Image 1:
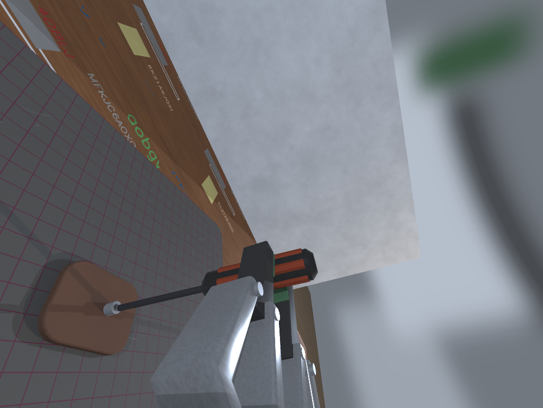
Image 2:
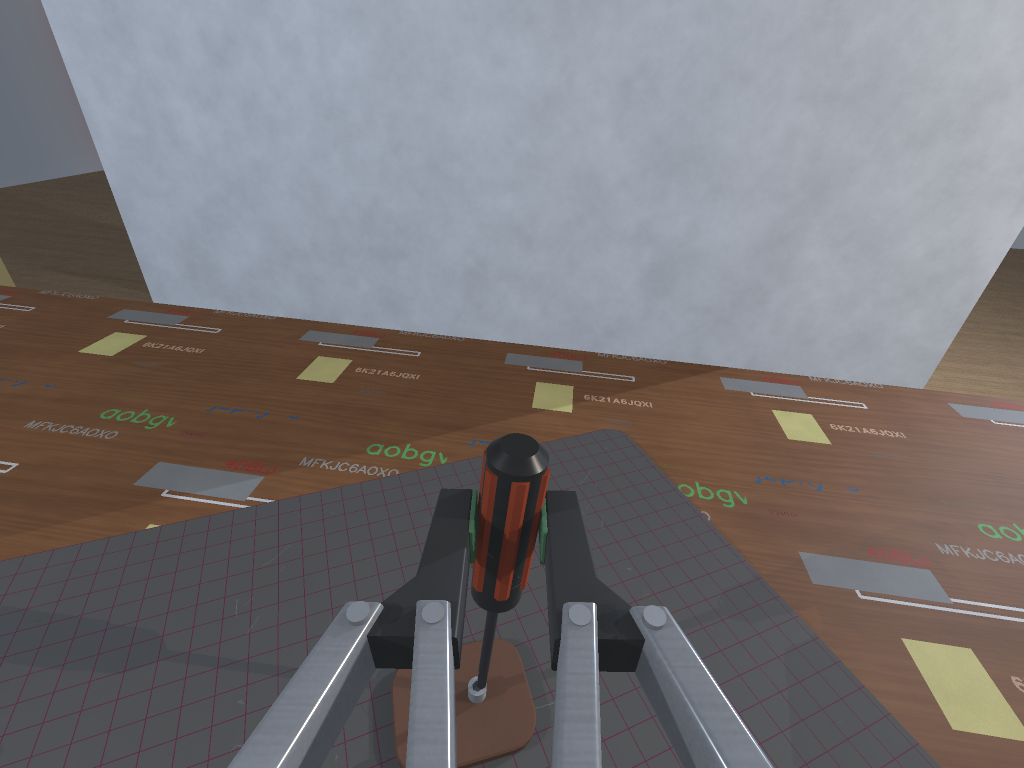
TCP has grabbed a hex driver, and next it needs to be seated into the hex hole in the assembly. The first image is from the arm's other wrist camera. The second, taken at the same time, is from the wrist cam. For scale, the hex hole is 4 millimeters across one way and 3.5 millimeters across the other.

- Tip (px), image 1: [118, 308]
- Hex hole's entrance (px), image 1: [116, 307]
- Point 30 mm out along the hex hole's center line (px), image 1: [162, 294]
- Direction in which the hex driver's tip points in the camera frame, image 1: [-0.96, 0.26, 0.14]
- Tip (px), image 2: [481, 684]
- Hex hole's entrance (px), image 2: [477, 686]
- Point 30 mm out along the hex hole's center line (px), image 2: [478, 640]
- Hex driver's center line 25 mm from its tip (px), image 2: [487, 646]
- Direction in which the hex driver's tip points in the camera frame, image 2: [-0.12, 0.85, 0.52]
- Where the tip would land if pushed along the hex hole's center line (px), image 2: [481, 685]
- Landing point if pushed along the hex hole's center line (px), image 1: [118, 308]
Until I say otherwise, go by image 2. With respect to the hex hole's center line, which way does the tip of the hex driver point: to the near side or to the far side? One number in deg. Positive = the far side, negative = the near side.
-1
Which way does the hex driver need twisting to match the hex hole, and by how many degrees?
Counterclockwise, 16°
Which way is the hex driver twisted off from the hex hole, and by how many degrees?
Clockwise, 16°
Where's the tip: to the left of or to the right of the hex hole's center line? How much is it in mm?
Right, 1 mm
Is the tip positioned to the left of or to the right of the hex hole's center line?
Right
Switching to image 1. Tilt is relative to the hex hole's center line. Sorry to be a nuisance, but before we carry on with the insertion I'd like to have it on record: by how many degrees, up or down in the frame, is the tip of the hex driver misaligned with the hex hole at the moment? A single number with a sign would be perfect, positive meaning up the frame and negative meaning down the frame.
+2°
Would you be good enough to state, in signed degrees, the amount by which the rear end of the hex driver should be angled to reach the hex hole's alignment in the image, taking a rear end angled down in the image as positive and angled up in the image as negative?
-2°
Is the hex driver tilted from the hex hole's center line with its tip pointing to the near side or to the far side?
Near side
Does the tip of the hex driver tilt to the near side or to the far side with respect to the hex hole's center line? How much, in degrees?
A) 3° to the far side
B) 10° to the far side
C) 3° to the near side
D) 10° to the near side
C
